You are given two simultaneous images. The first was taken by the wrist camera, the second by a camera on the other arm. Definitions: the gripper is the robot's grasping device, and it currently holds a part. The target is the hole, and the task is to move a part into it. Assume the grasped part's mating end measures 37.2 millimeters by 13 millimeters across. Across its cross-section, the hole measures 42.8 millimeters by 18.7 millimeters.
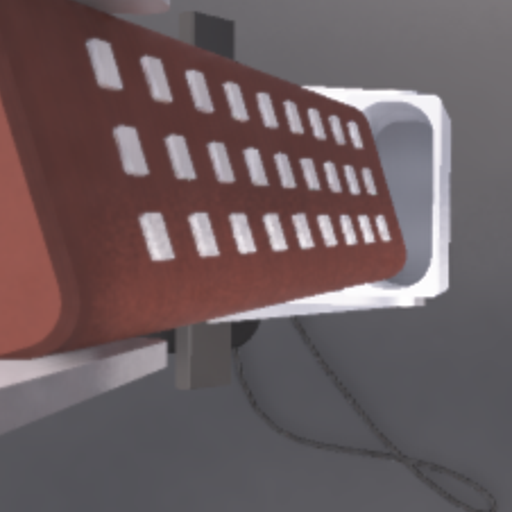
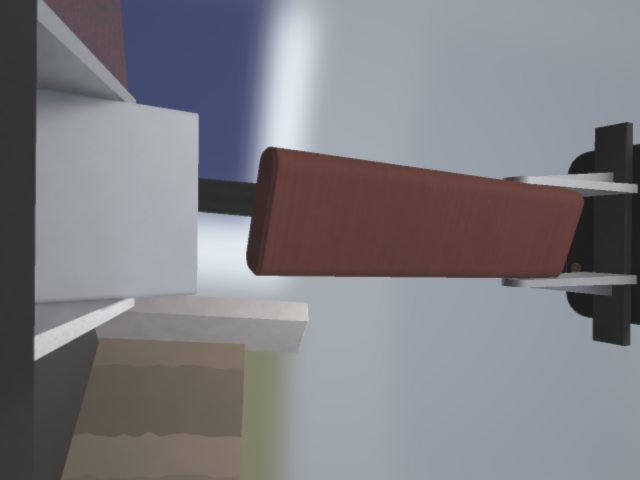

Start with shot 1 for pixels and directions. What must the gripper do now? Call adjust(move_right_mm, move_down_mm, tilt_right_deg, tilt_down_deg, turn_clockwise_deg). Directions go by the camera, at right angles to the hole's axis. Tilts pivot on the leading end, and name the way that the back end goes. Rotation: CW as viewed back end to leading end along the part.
adjust(4.5, -0.9, 7, -2, 17)
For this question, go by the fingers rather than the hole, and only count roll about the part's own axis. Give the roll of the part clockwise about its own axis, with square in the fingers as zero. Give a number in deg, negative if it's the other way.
-17
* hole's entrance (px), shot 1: [391, 195]
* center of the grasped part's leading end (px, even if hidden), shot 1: [359, 194]
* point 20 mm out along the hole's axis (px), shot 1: [381, 190]
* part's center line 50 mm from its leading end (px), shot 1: [276, 187]
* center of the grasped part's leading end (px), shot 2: [258, 211]
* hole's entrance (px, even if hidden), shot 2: [183, 206]
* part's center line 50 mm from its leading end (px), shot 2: [400, 222]
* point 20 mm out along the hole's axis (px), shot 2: [250, 209]
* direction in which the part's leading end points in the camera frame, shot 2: [-0.88, -0.04, -0.47]
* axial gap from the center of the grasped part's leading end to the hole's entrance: 20.3 mm
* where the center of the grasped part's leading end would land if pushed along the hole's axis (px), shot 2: [188, 208]
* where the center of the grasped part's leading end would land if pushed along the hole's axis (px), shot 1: [372, 199]
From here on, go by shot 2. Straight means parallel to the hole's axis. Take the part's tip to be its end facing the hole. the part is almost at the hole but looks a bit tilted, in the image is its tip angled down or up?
its tip is angled up.
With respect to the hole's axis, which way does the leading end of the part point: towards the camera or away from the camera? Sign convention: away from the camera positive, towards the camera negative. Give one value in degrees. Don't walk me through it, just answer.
7
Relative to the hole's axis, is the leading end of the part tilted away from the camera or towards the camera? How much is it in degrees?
away, 7°
